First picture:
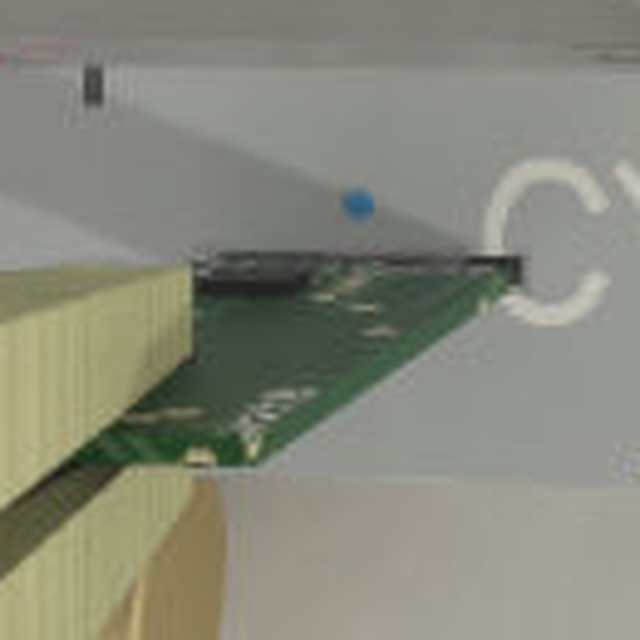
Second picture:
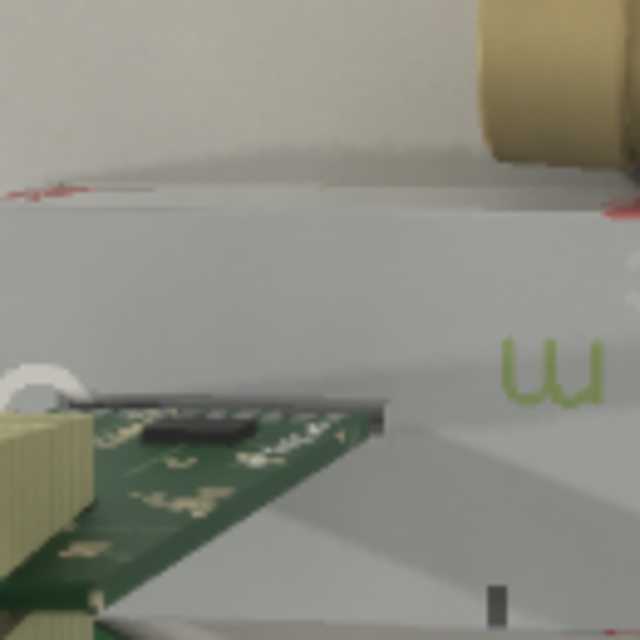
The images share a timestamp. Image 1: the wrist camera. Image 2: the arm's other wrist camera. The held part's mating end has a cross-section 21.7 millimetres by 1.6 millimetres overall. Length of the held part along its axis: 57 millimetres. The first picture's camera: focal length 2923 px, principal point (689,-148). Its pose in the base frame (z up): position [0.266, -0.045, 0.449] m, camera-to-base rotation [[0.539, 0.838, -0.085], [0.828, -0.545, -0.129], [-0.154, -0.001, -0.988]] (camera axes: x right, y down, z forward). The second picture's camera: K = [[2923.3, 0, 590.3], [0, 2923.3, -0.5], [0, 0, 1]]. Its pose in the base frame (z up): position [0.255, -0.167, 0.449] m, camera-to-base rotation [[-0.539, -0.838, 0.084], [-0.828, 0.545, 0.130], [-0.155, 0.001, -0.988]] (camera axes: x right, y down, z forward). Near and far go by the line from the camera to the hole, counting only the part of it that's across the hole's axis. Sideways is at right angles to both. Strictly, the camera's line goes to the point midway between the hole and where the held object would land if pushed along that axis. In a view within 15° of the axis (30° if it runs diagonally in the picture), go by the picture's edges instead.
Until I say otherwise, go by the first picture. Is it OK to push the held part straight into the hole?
Yes. It's lined up and straight, so push it straight in.
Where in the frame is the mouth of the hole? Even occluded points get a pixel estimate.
(360,268)
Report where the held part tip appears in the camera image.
(352,275)
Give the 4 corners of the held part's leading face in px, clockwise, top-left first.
(196,259), (511,267), (511,291), (196,283)
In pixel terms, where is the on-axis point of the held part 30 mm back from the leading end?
(210,350)
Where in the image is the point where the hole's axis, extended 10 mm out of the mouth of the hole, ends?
(318,290)
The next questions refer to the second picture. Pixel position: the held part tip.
(212,422)
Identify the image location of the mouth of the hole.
(223,419)
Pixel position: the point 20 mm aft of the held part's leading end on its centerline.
(119,469)
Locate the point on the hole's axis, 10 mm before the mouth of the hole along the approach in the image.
(179,441)
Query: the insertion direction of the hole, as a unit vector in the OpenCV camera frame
[0.15, 0.00, 0.99]
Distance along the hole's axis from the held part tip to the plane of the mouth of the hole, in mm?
2 mm
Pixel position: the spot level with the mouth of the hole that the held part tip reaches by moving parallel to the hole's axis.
(222,417)
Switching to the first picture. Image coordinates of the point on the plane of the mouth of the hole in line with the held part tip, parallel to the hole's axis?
(361,270)
